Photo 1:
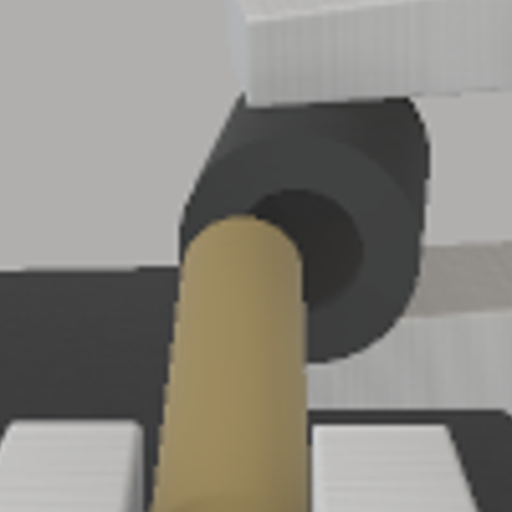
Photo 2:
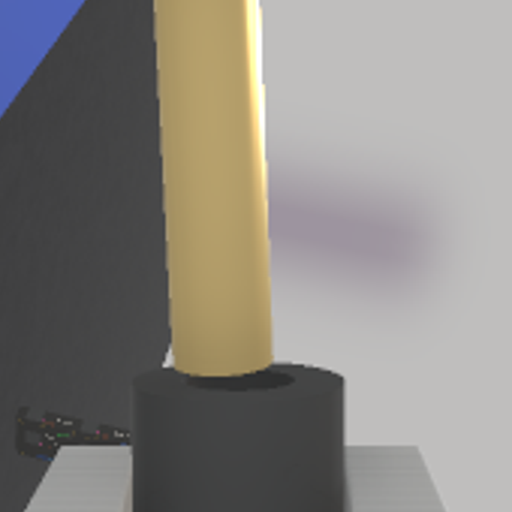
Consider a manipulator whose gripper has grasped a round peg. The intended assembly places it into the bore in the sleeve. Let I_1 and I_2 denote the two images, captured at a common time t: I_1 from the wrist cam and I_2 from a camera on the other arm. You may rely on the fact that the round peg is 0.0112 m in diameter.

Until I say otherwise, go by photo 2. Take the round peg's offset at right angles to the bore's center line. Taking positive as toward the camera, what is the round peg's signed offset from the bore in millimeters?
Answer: -5.3 mm
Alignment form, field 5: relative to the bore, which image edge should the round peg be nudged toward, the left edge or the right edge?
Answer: Right edge
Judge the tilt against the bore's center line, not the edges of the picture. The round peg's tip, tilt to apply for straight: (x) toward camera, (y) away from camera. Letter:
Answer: x
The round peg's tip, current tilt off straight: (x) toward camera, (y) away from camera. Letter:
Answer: y
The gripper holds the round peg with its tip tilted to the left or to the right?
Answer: The tip is tilted to the right.
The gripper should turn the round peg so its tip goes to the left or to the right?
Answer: So the tip goes to the left.
